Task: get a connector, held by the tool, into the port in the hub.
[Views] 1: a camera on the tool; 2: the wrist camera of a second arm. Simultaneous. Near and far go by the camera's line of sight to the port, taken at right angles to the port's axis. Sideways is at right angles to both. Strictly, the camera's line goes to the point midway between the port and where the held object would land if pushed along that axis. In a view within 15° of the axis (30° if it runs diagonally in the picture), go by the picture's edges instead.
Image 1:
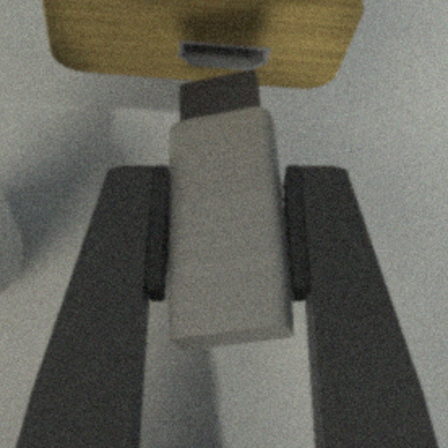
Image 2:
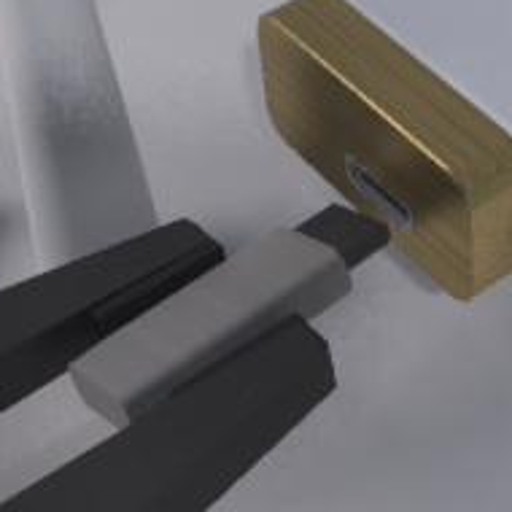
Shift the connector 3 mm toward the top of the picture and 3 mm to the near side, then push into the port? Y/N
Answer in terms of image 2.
No. Swing the connector's tail end 3° toward the top of the picture, pivoting on its tip. Turn it 23° clockwise, as seen from its tail end. Then make that move, and push it straight in.
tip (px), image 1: (220,82)
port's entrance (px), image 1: (223,56)
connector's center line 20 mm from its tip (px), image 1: (224,181)
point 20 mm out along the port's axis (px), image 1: (223,153)
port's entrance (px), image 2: (378,196)
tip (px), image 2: (365,224)
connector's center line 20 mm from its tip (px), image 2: (254,298)
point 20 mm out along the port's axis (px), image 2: (264,264)
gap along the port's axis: 3 mm
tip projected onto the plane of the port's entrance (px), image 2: (379,215)
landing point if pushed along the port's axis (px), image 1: (220,70)
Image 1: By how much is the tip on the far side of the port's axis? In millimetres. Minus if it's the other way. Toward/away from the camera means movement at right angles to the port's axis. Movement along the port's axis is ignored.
+4
